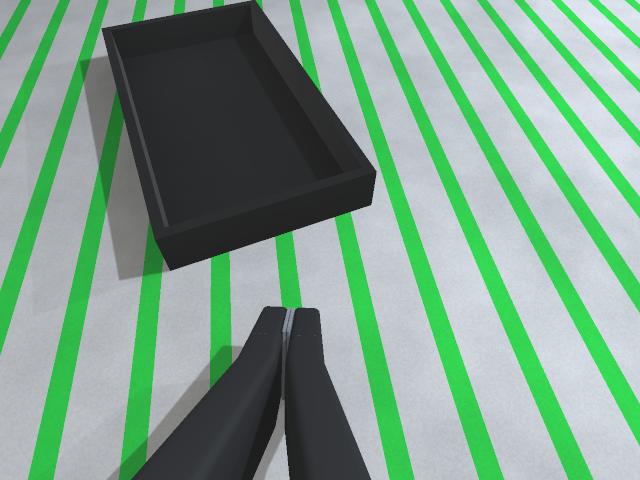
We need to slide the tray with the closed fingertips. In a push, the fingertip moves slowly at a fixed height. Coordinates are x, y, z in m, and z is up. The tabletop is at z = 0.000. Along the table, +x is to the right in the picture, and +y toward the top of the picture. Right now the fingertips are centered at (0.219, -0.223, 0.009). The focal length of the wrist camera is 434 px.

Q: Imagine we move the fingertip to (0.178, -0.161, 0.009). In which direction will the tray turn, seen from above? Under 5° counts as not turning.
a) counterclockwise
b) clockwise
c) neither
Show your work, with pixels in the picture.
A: The push goes from (290, 339) to (192, 188).
In the picture, it goes mostly up.
The center of mass is at (222, 113). Projected to the push's height, it's at (221, 106).
The push's line passes left of the center of mass.
Pushing up, left of the center of mass, turns it clockwise.
Answer: b

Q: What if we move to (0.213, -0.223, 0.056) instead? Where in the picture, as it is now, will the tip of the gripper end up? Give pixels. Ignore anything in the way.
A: (253, 252)

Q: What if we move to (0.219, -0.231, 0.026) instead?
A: (286, 340)

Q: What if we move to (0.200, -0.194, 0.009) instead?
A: (238, 259)

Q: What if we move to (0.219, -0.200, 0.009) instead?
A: (293, 274)
